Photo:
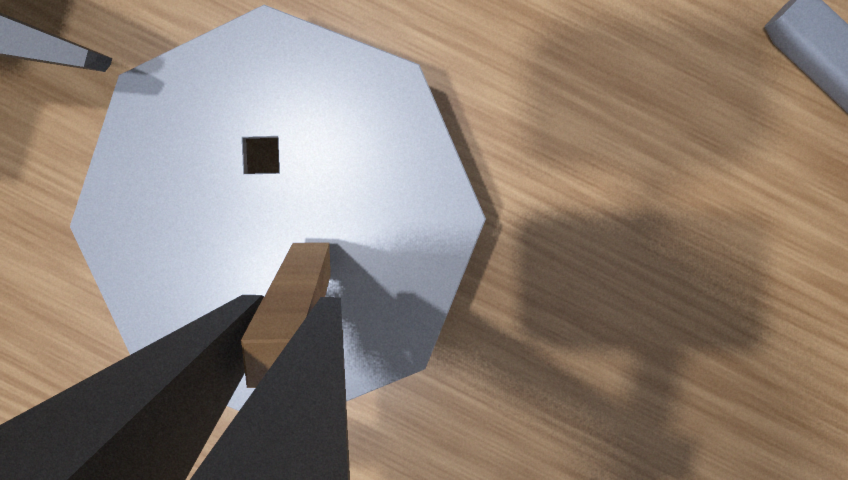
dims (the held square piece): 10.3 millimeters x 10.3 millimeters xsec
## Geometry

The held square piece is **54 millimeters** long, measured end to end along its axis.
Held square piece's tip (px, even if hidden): (312, 258)
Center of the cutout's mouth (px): (260, 155)
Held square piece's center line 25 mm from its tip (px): (297, 296)
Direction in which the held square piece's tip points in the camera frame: [-0.09, -0.33, 0.94]
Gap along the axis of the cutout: 3 mm
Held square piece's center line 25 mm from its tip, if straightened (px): (282, 269)
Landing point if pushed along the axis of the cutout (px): (315, 257)
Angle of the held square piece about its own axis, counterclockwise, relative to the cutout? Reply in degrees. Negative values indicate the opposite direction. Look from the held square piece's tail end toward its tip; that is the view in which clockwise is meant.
-2.4
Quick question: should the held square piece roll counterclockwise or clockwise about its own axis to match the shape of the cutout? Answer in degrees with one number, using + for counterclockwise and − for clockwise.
2.4
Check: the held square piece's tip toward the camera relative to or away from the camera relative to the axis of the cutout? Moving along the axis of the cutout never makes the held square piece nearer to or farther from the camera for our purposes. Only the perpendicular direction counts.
Toward
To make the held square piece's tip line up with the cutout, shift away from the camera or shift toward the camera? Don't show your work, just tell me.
Away
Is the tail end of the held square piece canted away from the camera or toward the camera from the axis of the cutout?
Toward
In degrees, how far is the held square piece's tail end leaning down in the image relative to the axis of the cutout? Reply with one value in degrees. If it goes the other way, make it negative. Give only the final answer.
15.2
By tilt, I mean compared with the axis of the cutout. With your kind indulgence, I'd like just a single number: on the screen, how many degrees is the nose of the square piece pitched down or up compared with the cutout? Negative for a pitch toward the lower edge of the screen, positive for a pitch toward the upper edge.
+15.2°
